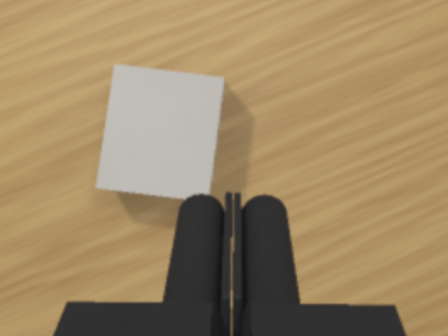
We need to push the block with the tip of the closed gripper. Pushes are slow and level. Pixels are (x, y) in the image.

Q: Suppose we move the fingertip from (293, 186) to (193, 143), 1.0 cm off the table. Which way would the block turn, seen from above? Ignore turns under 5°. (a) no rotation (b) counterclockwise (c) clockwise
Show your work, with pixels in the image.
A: In the image, it goes mostly left.
The center of mass is at (164, 131).
The push's line passes through the center of mass.
Pushing left, through the center of mass, slides it with almost no turn.
Answer: a
